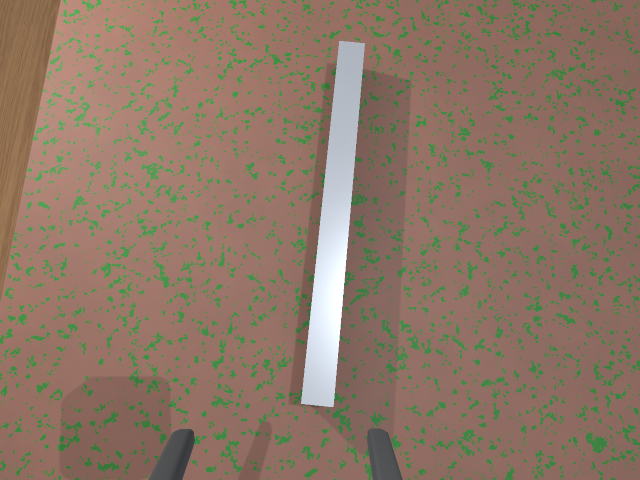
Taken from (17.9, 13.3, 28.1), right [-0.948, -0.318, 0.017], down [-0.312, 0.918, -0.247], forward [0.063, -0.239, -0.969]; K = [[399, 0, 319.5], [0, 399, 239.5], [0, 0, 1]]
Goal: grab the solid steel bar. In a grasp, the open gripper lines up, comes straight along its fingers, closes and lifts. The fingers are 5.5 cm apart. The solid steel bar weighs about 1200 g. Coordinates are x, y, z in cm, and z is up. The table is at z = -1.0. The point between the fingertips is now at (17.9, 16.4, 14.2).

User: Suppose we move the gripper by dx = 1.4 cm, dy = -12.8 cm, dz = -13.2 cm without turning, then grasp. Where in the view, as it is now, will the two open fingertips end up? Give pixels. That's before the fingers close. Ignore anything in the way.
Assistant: (299, 202) and (375, 203)

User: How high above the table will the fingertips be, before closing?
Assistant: 2.0 cm

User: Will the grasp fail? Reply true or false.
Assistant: false

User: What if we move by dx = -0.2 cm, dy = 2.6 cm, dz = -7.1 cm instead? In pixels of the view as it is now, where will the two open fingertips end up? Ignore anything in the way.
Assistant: (220, 460) and (335, 459)

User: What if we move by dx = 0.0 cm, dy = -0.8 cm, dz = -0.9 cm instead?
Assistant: (210, 406) and (370, 406)
